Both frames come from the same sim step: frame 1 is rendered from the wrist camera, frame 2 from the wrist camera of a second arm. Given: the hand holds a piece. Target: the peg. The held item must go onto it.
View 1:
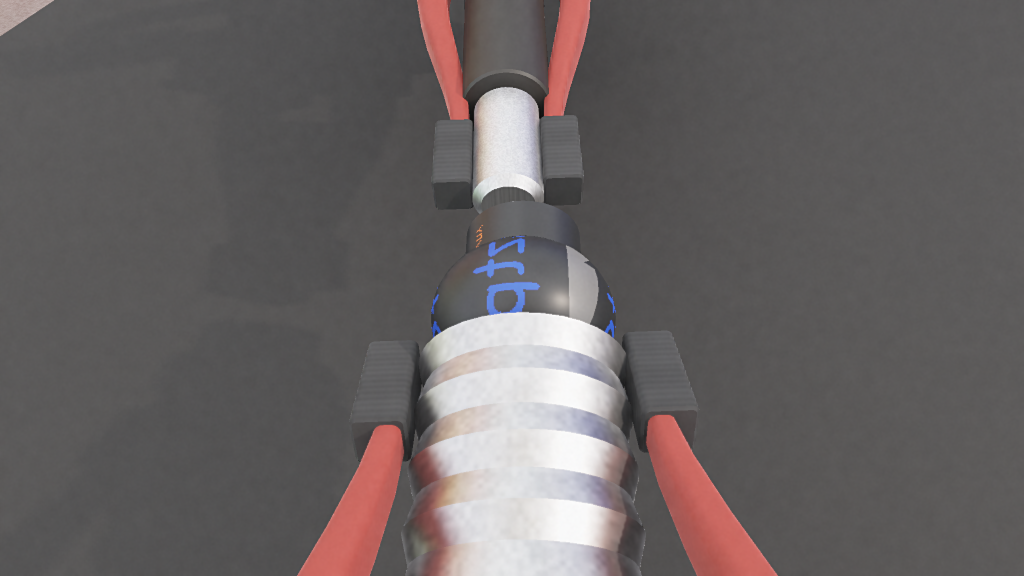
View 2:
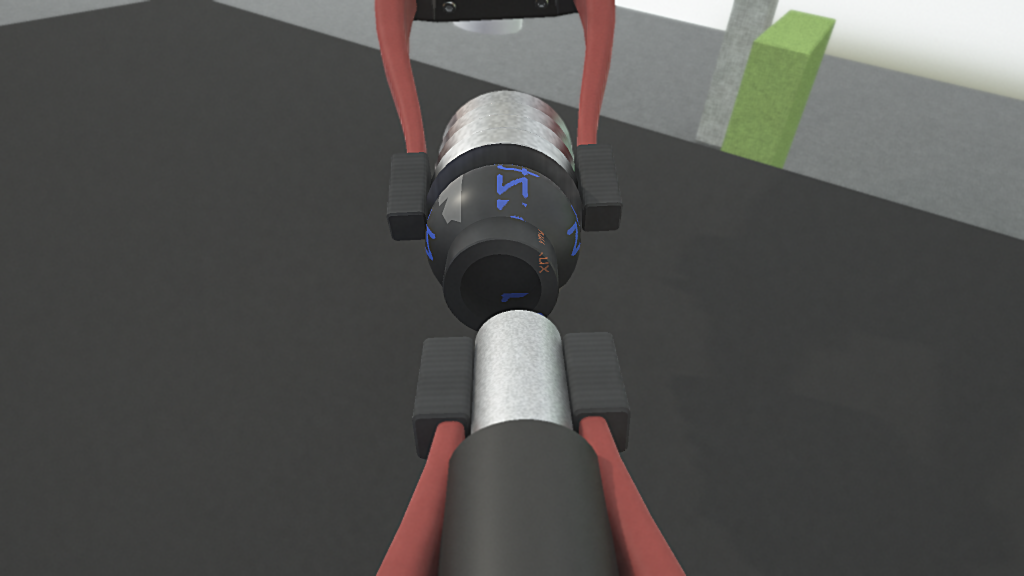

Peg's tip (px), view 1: [508, 205]
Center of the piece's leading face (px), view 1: [523, 238]
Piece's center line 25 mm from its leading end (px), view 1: [523, 339]
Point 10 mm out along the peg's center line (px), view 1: [509, 239]
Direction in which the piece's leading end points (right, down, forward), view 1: [0.01, -0.81, 0.59]
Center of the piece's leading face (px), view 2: [500, 289]
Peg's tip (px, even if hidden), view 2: [517, 339]
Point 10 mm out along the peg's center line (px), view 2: [516, 310]
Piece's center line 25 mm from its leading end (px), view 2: [503, 232]
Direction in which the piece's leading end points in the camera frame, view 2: [-0.01, 0.54, -0.84]
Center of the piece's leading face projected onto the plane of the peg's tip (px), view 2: [501, 325]
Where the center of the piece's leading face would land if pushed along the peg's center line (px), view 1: [521, 194]

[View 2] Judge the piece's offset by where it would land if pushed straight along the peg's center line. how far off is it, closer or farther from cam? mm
closer, 3 mm

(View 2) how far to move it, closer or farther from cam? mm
farther, 3 mm

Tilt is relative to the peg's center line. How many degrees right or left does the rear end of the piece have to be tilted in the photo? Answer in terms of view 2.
2° left.

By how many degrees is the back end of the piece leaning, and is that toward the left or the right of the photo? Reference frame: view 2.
2°, toward the right.
